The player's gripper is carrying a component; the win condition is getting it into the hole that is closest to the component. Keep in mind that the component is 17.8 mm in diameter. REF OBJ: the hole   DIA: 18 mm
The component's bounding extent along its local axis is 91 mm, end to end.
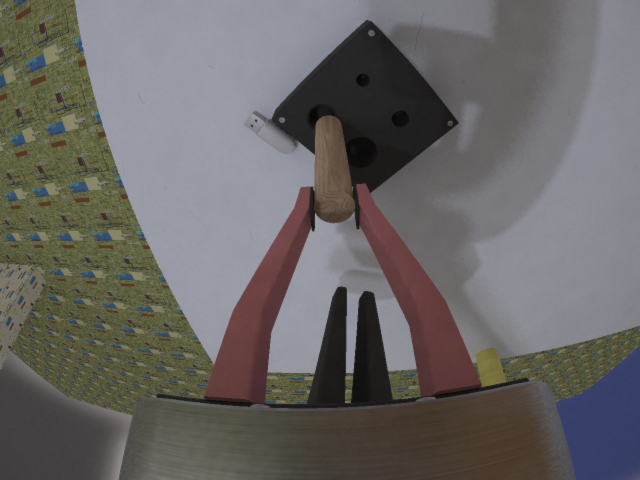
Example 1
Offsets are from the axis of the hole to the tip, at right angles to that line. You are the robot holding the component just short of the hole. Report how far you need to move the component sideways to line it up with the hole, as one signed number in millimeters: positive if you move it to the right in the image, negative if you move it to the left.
-4 mm
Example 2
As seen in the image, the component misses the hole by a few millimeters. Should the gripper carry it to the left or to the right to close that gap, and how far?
To the left, 4 mm
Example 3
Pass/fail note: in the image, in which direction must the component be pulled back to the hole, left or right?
Left
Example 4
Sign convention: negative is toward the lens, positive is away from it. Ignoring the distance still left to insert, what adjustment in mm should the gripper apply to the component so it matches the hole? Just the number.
-6
